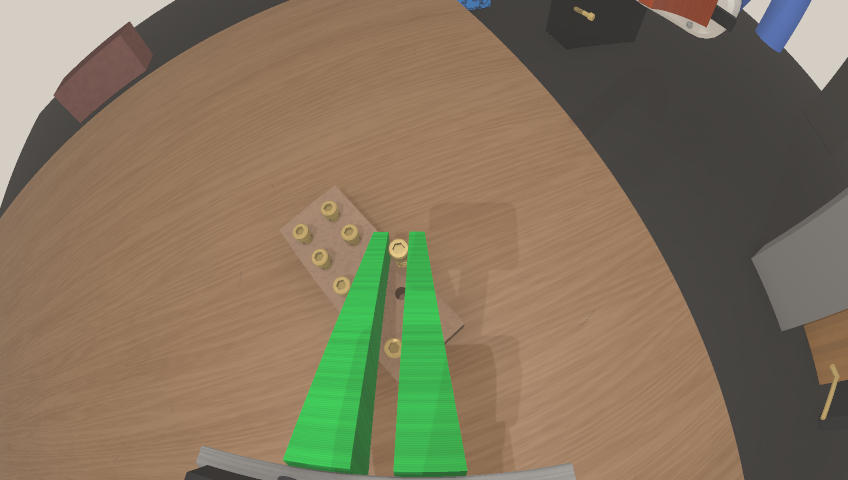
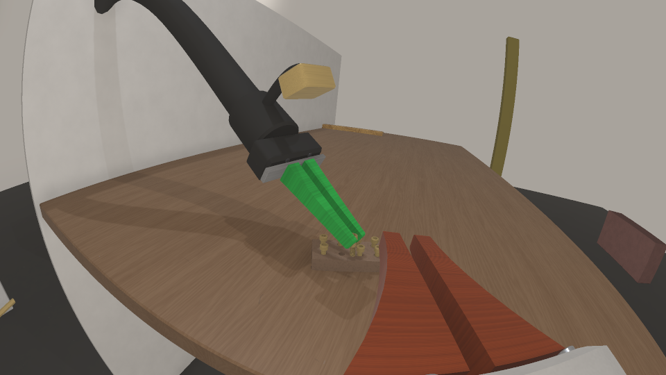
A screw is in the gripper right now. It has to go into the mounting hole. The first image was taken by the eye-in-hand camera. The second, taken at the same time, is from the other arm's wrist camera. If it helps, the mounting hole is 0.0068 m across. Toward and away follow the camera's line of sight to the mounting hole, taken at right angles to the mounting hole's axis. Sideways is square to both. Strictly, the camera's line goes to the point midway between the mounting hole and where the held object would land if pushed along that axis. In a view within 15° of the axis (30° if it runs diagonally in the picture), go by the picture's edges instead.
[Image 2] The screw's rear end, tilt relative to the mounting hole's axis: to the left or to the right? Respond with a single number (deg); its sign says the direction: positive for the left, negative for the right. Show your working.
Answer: Tip at (352, 255)
10 mm back along its center line: (352, 247)
If it were straight, that would be at (353, 247)
The difference has a component of 1.0 px to the left
At about 0.96 px/mm, that's 1.0 / 0.96 = 1.0 mm
Its rear end leans asin(1.0 / 10) = 6° that way, so its tip points to the right
Final answer: 6
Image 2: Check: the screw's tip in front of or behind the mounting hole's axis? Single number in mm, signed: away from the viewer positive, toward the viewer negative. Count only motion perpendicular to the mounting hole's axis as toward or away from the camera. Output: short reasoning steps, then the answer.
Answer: Image 2: tip at (352, 255), mounting hole at (341, 254)
Image 1: tip at (402, 262), mounting hole at (401, 293)
Let g be the gap along the axis, d the offset away from image 2's camera, and s the offset to the right in image 2
s ≈ 11.8 mm
In image 2 it looks 0.2 mm out along the axis: 0.85 g + 0.53 d - 0.01 s = 0.2
In image 1 it looks 7.7 mm across the axis (right is positive): -1.0 d - 0.04 s = 7.7
Solving: g = 5.5 mm, d = -8.2 mm
Final answer: -8.2
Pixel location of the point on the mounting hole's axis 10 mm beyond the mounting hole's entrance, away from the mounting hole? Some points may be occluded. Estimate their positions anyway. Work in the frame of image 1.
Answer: (398, 288)
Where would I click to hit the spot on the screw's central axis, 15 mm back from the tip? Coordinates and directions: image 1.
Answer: (400, 254)
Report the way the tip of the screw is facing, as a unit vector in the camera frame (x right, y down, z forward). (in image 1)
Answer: [0.01, 0.31, 0.95]
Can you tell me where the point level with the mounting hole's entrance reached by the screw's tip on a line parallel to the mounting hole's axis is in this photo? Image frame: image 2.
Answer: (351, 259)
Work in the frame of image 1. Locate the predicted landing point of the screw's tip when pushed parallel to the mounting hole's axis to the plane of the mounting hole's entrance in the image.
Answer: (403, 266)
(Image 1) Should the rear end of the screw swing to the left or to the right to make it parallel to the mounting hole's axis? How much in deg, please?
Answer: Left, 1°
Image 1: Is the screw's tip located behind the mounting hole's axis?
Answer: Yes
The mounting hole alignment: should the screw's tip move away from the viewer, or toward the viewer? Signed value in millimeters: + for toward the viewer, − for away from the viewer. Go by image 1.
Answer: 12.7
